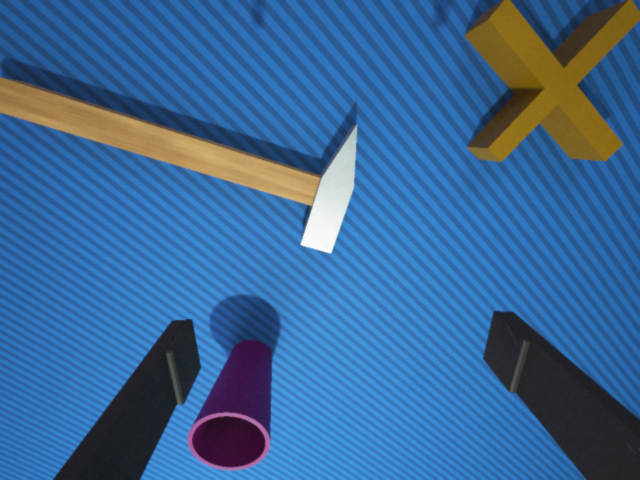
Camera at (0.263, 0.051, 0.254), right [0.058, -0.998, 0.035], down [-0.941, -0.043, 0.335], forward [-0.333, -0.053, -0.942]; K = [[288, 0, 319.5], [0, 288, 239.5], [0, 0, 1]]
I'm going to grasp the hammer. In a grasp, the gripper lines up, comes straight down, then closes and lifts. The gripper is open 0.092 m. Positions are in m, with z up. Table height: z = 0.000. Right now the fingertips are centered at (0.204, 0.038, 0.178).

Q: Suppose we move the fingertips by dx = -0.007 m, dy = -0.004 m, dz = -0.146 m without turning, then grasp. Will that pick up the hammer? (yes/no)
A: no

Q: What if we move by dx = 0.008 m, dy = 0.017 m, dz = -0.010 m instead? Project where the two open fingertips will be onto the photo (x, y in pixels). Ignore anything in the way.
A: (153, 303) and (428, 296)

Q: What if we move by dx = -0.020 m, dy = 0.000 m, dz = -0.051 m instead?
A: (237, 308) and (419, 303)
